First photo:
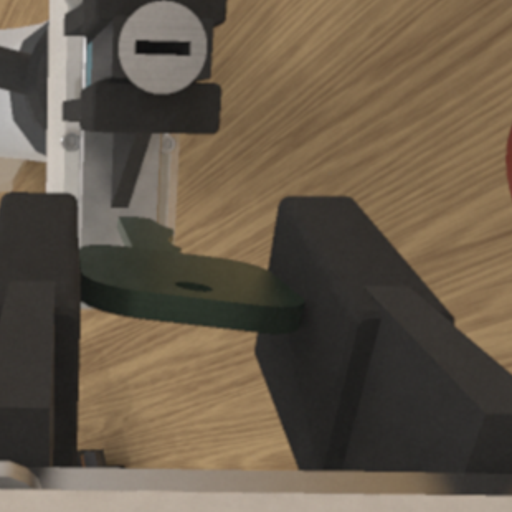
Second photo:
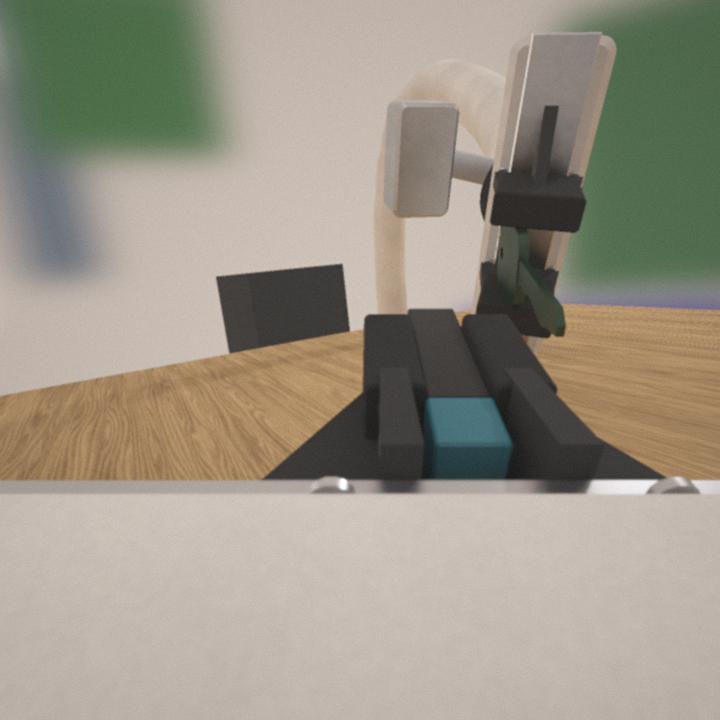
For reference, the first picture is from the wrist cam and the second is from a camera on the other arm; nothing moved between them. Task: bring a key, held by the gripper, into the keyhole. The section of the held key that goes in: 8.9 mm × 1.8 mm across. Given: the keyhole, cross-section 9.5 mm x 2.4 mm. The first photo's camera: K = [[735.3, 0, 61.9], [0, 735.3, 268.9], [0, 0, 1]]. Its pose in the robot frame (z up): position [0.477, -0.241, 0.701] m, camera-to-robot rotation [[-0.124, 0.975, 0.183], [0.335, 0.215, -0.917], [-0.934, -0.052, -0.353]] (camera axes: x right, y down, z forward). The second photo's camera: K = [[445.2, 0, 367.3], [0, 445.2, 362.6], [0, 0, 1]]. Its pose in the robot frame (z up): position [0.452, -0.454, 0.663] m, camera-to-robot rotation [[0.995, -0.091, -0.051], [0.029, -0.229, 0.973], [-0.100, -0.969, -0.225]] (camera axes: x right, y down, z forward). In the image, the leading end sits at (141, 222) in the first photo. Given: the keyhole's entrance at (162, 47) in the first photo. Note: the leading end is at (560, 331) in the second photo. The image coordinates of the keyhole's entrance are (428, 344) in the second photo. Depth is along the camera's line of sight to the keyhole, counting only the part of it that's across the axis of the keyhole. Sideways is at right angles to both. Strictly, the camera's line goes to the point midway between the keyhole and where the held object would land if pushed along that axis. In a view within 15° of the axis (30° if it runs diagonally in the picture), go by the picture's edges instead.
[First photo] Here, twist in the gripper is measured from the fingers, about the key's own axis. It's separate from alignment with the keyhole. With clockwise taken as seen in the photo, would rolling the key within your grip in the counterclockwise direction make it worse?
No

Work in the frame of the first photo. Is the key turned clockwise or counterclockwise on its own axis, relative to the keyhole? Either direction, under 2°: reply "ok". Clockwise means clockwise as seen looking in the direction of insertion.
Clockwise

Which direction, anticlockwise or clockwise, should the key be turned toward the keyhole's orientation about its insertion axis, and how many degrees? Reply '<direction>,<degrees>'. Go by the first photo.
anticlockwise,5.7

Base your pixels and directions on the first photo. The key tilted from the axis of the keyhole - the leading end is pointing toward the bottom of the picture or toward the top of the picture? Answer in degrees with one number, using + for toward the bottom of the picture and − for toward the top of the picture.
-1.5

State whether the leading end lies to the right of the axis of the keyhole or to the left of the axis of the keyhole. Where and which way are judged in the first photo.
Left

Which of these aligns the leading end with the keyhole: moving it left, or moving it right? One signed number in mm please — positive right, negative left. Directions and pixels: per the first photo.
3.1

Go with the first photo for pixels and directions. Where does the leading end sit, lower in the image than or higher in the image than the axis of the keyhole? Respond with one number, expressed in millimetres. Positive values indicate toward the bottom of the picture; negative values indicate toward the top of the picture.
29.2

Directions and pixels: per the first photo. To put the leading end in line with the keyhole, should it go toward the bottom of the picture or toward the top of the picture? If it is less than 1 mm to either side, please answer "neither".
Up

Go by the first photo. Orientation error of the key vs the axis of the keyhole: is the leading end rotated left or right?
Right

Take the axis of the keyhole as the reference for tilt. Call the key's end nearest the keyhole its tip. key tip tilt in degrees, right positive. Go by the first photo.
4.0
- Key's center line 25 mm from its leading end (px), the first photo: (159, 250)
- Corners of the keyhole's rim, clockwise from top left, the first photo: (135, 39), (191, 41), (190, 56), (134, 54)
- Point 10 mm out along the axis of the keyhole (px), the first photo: (175, 41)
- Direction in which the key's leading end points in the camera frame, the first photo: [0.00, -0.22, 0.98]
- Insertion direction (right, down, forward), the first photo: [-0.06, -0.19, 0.98]
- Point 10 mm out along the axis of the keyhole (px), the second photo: (423, 325)
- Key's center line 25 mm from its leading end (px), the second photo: (529, 286)
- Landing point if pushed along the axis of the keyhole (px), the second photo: (562, 333)
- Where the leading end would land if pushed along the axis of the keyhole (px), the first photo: (140, 221)

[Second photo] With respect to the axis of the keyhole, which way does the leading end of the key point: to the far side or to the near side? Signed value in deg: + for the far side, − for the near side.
2.4

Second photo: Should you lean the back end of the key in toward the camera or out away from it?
away

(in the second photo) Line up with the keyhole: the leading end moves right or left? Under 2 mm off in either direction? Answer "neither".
Left
